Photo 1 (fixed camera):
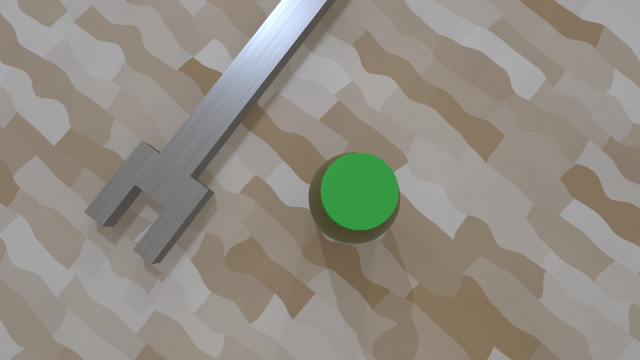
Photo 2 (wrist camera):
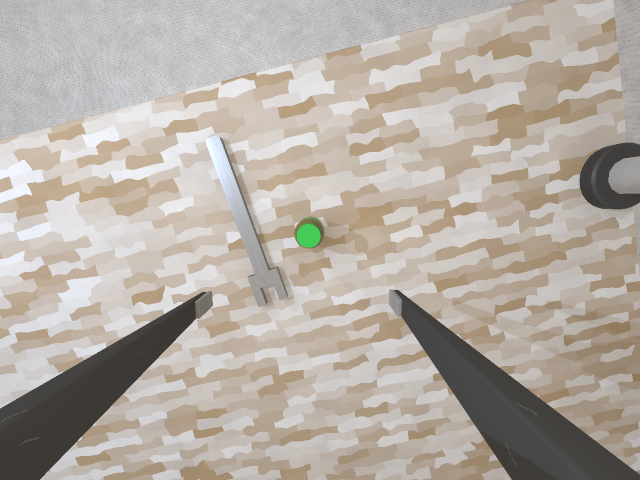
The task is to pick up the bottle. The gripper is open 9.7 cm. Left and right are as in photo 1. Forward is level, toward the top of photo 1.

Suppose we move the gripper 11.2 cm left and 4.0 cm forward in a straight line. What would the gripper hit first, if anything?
Nothing
